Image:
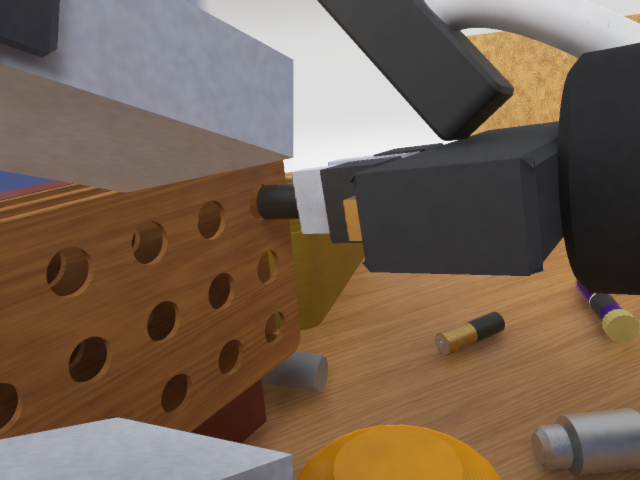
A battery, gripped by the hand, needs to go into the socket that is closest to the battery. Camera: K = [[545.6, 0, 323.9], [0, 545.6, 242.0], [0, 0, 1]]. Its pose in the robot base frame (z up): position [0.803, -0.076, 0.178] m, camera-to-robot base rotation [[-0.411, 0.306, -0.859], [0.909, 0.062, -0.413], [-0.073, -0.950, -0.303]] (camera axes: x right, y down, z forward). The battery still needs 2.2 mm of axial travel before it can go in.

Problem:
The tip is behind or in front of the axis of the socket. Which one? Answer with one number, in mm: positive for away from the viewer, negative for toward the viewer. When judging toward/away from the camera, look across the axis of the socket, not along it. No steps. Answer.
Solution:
0

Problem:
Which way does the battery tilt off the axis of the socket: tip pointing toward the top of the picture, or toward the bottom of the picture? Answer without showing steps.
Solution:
down

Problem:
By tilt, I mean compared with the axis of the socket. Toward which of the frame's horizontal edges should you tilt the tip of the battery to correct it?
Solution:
Toward the top edge

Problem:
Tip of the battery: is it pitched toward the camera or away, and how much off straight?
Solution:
Toward, 7°

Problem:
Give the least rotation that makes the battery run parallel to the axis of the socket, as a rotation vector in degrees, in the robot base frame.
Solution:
[-4, 1, -8]

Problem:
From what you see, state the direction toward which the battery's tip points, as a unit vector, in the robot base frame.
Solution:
[-0.01, -1.00, -0.07]

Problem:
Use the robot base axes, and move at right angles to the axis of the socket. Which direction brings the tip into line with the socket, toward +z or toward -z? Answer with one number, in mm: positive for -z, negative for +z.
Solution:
0

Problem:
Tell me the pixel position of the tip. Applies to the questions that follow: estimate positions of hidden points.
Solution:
(265,202)

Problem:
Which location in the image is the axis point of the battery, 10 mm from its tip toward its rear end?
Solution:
(286,201)

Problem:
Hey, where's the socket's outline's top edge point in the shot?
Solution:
(262,184)

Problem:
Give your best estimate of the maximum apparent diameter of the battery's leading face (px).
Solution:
35 px

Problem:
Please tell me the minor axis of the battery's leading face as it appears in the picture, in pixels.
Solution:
19 px

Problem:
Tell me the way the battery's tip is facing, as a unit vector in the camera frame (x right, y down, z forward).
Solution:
[-0.90, 0.00, 0.44]

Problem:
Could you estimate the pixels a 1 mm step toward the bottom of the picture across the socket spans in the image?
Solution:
2.4

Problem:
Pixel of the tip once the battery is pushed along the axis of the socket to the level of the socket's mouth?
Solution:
(261,202)
